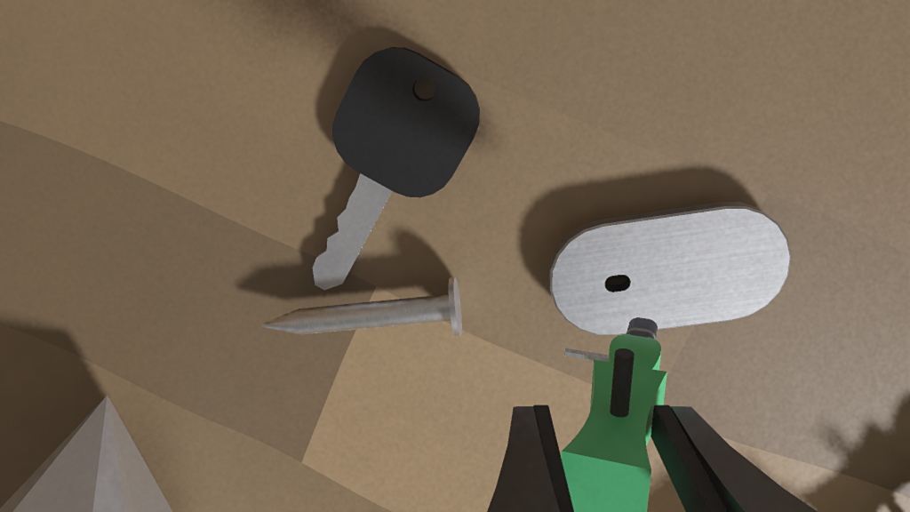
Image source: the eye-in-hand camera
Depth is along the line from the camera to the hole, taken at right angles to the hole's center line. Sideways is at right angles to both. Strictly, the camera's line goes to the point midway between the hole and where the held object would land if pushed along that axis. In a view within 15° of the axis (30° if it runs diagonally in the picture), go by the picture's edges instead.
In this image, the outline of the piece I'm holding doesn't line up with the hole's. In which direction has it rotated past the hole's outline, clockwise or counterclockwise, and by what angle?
Clockwise, 10°.
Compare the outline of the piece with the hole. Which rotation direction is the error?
Clockwise
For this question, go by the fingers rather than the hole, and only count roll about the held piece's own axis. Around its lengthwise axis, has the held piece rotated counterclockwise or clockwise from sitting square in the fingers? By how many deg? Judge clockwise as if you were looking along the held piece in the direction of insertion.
0 degrees
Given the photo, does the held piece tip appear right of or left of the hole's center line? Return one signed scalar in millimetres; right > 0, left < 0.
1
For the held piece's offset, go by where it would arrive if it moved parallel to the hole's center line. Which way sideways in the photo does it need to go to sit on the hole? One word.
left
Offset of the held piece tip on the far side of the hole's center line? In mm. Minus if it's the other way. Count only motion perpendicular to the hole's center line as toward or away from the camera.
1
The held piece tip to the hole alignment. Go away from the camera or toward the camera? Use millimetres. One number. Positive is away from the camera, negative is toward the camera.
-1
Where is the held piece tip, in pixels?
[643, 326]
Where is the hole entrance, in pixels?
[617, 283]
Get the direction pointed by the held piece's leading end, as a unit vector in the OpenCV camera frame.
[0.34, -0.35, 0.87]
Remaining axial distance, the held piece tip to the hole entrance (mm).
19 mm
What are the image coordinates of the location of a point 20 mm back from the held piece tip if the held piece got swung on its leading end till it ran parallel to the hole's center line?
[672, 389]
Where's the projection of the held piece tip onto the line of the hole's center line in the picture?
[635, 325]
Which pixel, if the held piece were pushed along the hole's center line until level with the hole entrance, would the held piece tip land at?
[624, 283]
